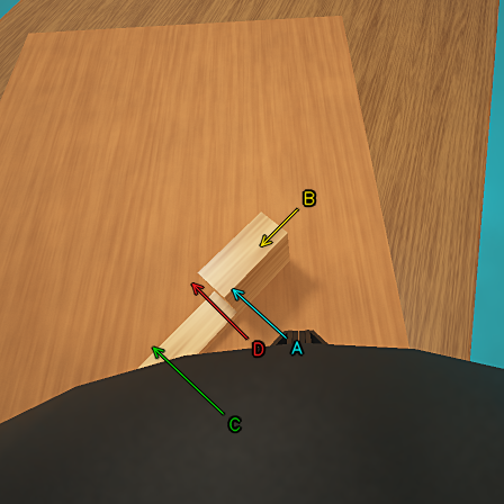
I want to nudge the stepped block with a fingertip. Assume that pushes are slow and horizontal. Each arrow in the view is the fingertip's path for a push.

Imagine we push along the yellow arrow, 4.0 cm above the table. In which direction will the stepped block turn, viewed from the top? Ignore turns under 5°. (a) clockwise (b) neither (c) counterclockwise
b
